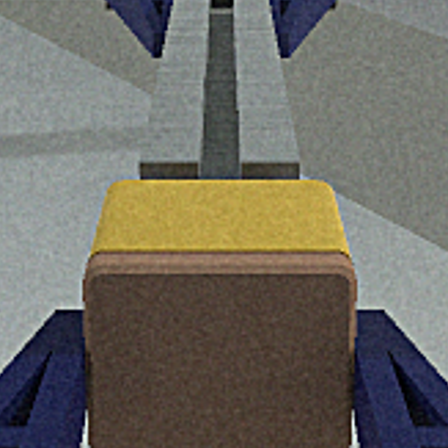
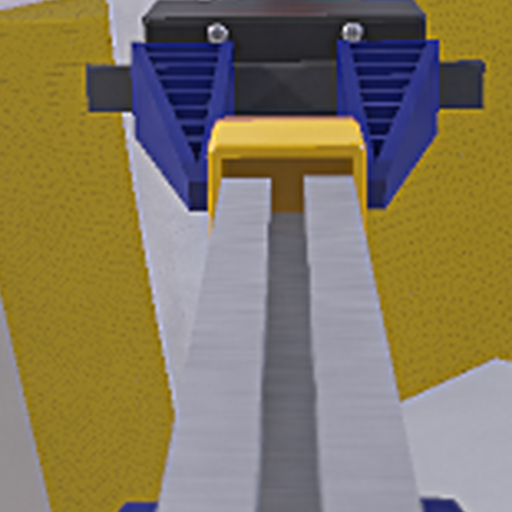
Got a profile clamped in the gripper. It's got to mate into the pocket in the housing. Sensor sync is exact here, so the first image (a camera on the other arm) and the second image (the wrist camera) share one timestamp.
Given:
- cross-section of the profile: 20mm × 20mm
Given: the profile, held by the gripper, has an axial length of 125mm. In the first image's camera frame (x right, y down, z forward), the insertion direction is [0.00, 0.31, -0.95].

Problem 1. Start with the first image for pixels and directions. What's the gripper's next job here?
It's lined up and straight, so guide it straight in.
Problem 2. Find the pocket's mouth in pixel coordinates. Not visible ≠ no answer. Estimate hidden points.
(219, 285)
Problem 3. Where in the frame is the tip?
(219, 237)
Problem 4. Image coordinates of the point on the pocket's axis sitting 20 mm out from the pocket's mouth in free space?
(219, 223)
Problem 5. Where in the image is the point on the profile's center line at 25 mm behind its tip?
(220, 174)
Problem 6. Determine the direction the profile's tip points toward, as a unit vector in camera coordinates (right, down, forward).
[0.00, 0.31, -0.95]
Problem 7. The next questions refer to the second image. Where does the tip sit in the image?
(288, 241)
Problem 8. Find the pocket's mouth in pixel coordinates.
(287, 221)
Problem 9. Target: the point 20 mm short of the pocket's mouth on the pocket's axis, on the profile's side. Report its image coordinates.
(288, 254)
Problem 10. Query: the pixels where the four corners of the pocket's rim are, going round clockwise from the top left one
(220, 157), (353, 156), (353, 284), (223, 285)
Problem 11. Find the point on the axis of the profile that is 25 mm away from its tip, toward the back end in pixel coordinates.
(288, 286)
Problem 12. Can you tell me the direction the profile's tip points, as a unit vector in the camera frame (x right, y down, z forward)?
[-0.01, -0.31, 0.95]
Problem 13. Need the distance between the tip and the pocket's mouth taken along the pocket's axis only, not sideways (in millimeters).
13.9
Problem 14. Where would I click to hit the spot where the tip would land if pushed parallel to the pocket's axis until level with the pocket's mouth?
(287, 219)
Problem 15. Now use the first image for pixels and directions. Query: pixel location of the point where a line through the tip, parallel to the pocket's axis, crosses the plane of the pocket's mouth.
(219, 281)
